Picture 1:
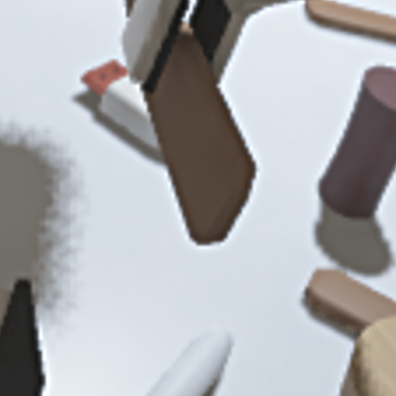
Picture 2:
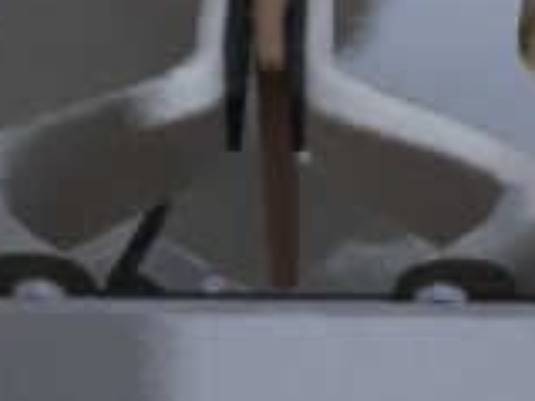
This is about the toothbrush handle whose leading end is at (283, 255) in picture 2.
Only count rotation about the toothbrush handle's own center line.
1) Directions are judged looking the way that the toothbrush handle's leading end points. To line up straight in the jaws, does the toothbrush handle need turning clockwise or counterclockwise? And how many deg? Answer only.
7° clockwise
